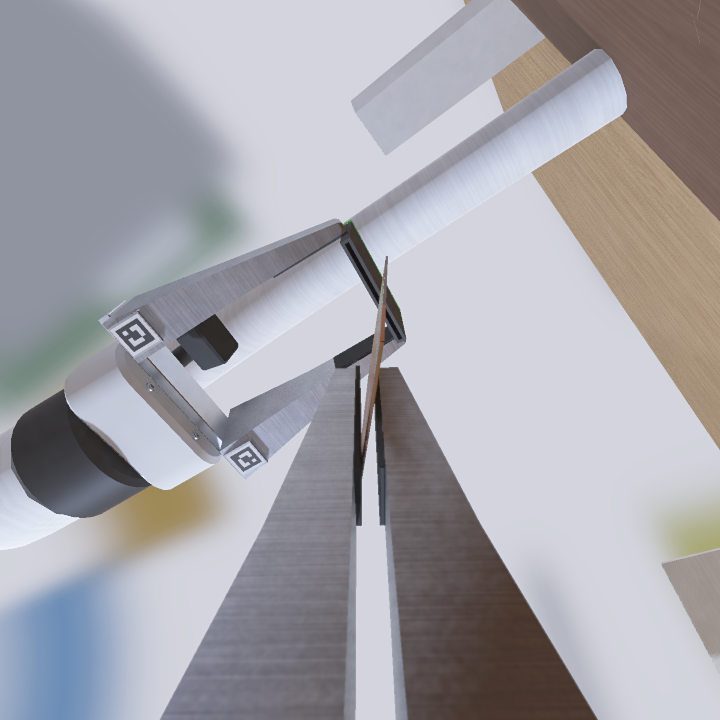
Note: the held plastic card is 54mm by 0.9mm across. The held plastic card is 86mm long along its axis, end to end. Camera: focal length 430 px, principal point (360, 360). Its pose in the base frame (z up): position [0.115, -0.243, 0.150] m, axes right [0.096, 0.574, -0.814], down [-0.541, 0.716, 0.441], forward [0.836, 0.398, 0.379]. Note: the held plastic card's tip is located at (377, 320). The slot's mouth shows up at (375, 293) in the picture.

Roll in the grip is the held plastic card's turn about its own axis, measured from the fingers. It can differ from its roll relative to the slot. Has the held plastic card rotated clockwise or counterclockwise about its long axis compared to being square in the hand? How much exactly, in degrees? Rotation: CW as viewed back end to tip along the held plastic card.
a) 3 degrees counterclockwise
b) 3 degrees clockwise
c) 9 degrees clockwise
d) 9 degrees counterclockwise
c

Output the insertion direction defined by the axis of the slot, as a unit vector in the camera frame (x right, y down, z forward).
[0.00, -0.49, 0.87]

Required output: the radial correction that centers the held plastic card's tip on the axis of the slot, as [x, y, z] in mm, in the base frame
[0.0, -0.2, -0.2]

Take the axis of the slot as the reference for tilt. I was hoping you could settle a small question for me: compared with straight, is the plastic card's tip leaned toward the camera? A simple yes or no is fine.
No

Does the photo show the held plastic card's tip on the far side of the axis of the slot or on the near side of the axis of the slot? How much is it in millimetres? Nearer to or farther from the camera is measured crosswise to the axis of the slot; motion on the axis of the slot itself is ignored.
0.3 mm to the far side

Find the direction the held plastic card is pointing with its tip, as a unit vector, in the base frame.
[0.99, 0.09, 0.10]

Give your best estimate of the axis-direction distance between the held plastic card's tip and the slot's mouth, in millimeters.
31.0

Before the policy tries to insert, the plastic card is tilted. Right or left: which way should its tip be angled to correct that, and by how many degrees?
Left, 4 degrees

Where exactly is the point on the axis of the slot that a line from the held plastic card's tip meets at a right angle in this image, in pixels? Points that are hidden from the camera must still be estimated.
(377, 320)

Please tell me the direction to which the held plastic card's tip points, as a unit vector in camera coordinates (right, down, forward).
[0.07, -0.43, 0.90]

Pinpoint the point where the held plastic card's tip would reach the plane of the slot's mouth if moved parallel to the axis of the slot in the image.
(375, 294)

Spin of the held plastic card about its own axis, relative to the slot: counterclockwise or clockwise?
clockwise

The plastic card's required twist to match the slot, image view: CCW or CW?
CCW

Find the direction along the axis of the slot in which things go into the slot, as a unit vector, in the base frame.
[0.99, 0.00, 0.12]

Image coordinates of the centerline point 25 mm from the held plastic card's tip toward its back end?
(375, 344)
